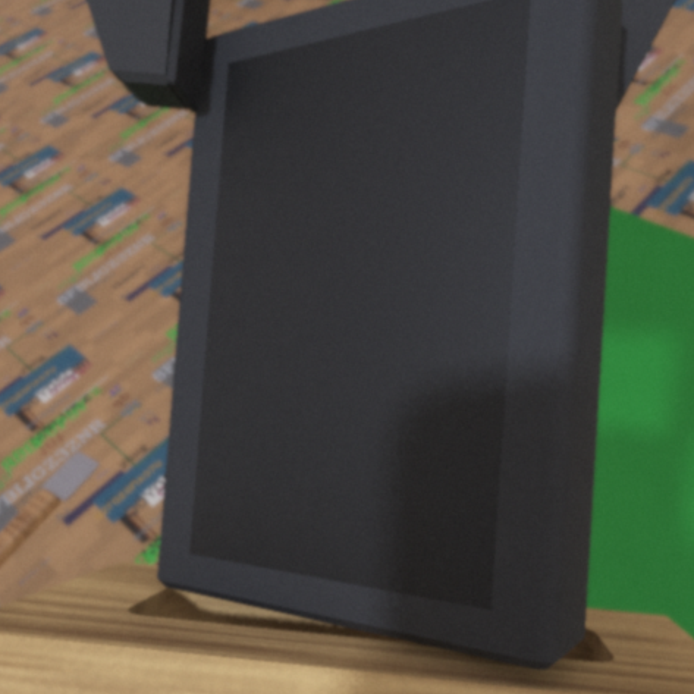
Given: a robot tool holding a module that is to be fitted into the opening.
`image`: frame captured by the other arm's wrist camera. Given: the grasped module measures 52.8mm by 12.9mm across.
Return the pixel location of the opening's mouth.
[374, 620]
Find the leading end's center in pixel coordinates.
[352, 613]
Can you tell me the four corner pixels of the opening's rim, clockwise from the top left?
[118, 613], [172, 585], [592, 627], [619, 664]
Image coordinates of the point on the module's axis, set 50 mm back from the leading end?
[382, 193]
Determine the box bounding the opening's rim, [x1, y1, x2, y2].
[118, 585, 619, 664]
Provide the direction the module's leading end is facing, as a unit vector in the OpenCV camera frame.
[-0.07, 1.00, -0.03]
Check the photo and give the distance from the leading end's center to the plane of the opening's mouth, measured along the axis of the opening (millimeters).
1 mm
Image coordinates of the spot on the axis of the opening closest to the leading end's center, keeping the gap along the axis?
[375, 613]
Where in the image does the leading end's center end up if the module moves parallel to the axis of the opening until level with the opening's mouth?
[351, 620]
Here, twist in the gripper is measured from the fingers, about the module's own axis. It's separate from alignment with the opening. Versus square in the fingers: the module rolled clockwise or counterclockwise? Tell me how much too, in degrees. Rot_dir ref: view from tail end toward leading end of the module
Clockwise, 26°
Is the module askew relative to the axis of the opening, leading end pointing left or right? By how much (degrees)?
Right, 2°
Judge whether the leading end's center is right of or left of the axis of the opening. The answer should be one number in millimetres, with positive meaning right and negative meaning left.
-3
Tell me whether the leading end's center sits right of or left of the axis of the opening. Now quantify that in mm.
Left, 3 mm
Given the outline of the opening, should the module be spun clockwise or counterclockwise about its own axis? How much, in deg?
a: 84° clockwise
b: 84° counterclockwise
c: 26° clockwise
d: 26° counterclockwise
d
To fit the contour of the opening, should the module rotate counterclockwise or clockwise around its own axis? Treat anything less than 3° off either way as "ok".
Counterclockwise
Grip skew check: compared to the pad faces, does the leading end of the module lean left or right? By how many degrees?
Right, 2°
